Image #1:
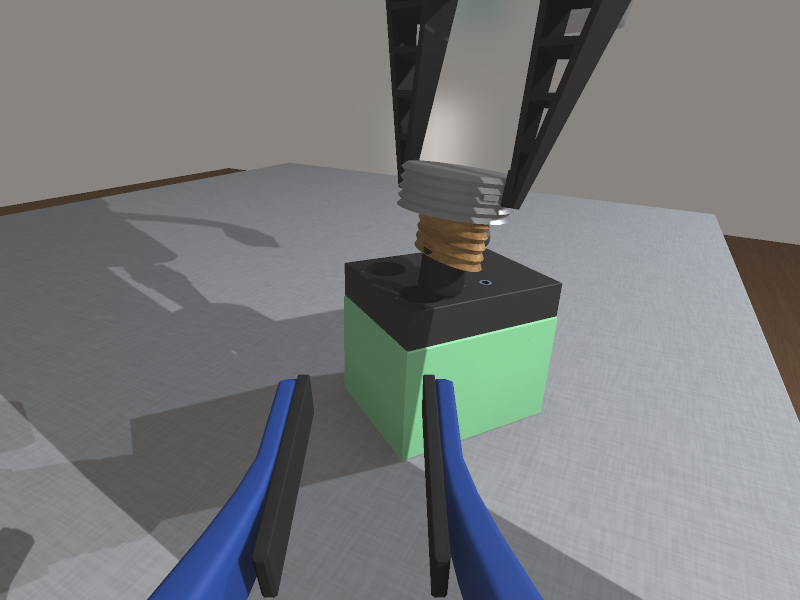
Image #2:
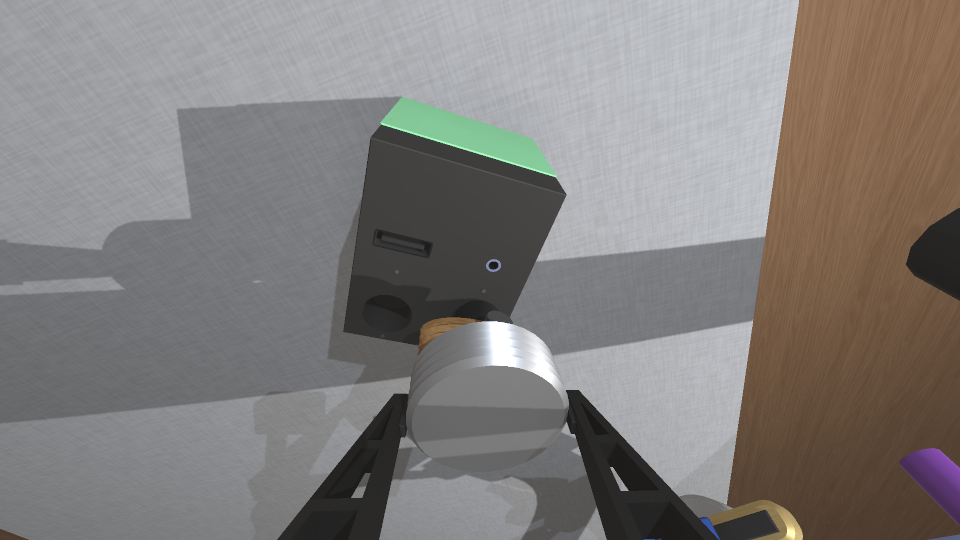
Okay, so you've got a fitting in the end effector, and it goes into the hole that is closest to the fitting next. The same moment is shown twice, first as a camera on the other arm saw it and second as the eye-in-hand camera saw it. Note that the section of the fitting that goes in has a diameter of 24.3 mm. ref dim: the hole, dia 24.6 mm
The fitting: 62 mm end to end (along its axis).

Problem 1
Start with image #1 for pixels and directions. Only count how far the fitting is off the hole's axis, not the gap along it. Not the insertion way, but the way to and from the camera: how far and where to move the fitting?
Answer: 4.1 mm closer to the camera
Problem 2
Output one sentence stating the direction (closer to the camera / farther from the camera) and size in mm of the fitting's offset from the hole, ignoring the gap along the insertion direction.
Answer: The fitting is 4.1 mm farther from the camera.
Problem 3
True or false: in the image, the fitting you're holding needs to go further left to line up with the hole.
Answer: True
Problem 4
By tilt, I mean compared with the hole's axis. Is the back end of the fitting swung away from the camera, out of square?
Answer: Yes
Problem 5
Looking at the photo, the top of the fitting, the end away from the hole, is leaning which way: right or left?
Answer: right
